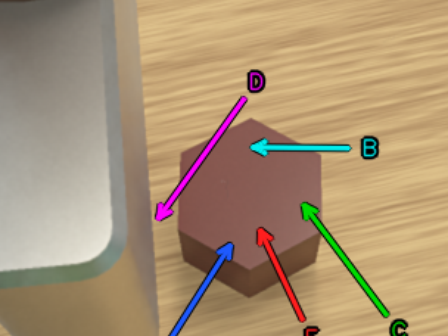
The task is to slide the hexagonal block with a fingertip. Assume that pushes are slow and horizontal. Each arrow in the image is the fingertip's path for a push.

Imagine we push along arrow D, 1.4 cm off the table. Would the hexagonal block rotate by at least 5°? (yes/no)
yes
